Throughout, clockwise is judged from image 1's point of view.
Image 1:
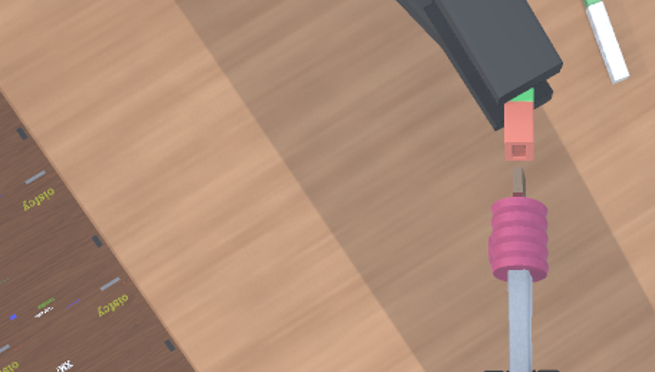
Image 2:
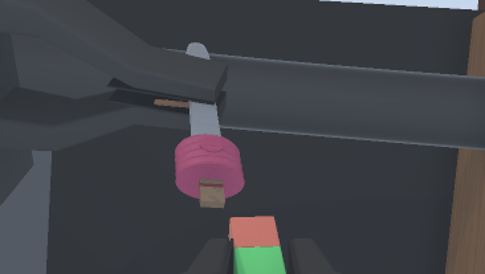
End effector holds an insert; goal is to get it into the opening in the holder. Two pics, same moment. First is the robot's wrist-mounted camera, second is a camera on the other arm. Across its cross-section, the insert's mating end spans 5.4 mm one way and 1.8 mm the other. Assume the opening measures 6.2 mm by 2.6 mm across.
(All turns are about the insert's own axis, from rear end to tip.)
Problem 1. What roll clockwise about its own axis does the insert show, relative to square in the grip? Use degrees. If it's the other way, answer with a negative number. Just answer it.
-6
